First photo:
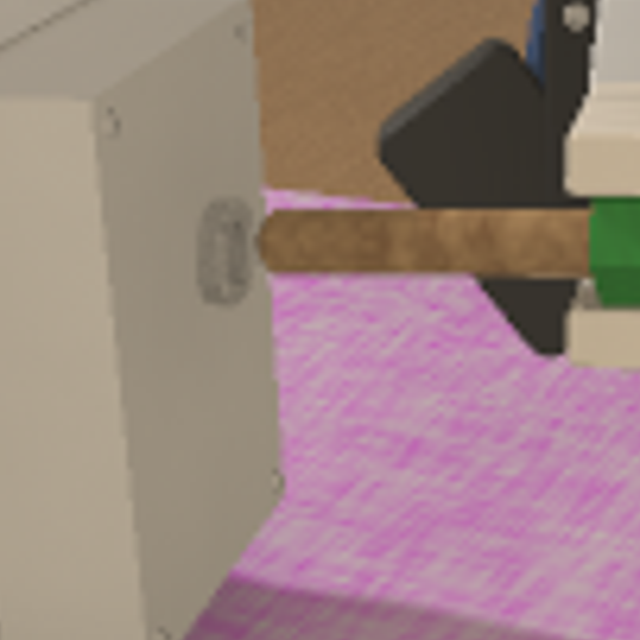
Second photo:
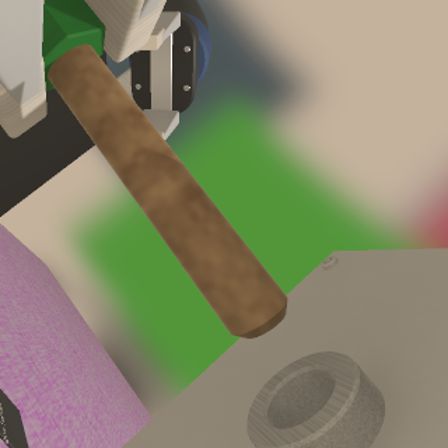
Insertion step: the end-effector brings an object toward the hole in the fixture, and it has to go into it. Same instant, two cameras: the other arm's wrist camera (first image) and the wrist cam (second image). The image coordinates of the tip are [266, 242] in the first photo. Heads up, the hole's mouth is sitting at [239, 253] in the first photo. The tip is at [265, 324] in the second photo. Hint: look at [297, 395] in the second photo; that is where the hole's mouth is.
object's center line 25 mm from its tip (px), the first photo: [404, 242]
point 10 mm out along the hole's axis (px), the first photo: [292, 256]
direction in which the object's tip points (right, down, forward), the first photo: [-0.93, -0.02, 0.38]
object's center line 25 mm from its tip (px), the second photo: [170, 197]
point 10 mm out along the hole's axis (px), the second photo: [248, 334]
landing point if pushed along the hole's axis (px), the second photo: [299, 365]
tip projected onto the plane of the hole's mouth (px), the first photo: [226, 240]

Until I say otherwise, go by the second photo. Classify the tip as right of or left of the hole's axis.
right

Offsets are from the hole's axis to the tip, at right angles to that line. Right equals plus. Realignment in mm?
-3 mm

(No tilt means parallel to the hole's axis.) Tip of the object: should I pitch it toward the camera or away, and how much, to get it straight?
Away, 4°

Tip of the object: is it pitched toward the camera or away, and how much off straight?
Toward, 4°

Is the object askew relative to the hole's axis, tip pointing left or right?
left

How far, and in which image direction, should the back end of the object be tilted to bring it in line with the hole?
4° to the left

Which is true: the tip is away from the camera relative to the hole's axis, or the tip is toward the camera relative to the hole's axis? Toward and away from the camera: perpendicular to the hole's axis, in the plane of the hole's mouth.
away
